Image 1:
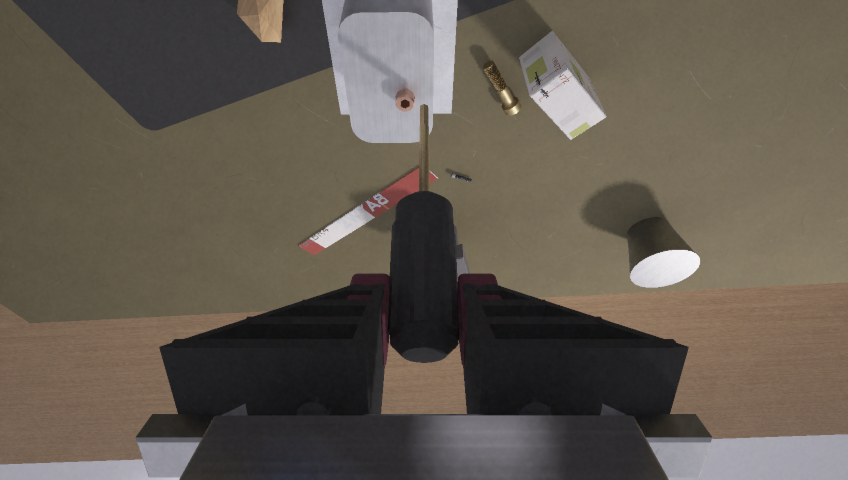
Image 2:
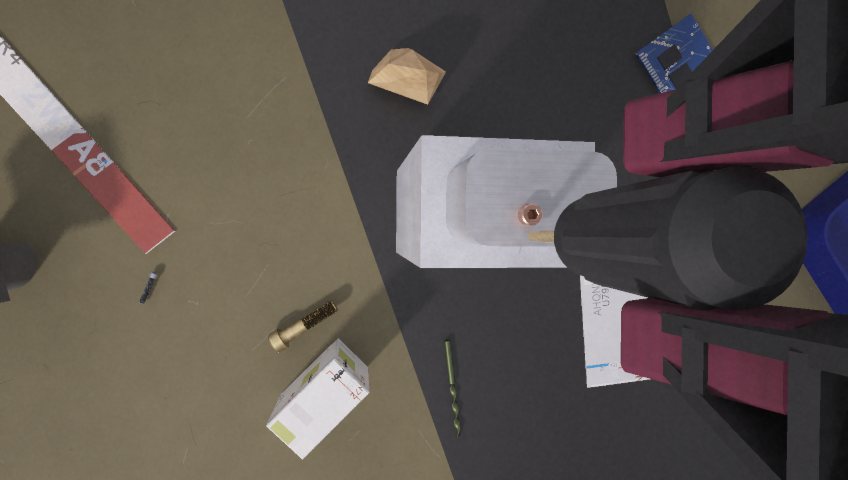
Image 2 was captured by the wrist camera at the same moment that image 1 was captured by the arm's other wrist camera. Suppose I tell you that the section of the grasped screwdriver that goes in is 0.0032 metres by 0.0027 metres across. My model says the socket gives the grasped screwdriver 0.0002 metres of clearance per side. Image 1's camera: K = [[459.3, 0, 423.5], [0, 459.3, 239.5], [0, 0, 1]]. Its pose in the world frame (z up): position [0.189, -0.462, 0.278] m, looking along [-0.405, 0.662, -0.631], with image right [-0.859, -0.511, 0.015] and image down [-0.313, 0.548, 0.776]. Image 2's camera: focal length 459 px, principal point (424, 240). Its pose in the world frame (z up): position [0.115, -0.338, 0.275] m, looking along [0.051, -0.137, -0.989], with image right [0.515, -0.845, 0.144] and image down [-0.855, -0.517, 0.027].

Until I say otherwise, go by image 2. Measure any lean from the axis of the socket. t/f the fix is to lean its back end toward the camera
false

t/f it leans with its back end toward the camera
true

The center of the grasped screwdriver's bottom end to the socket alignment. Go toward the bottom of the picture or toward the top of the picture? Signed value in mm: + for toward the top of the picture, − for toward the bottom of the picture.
+6.5

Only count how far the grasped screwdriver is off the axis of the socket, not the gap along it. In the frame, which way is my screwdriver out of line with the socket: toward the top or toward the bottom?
bottom

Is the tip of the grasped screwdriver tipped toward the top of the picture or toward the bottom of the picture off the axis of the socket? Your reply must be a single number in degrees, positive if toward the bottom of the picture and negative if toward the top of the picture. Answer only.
+1.0

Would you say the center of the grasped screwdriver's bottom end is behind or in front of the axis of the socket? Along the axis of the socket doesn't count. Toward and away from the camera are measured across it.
In front

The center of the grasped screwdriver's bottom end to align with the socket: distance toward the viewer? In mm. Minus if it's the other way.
-0.6
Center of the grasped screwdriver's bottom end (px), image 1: (424, 107)
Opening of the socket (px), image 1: (405, 104)
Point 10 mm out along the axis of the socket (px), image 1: (404, 122)
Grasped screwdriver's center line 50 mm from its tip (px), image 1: (424, 227)
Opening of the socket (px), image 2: (532, 214)
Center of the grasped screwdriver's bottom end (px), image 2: (532, 236)
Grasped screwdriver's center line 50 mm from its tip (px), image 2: (606, 237)
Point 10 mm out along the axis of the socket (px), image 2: (546, 213)
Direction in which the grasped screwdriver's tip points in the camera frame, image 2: [-0.05, -0.01, 1.00]
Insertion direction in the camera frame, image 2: [-0.14, -0.03, 0.99]
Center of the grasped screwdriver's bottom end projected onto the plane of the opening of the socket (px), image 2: (530, 236)
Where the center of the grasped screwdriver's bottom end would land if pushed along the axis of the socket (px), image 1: (424, 105)

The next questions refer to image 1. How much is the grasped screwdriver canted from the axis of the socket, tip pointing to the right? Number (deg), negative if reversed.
+0.8
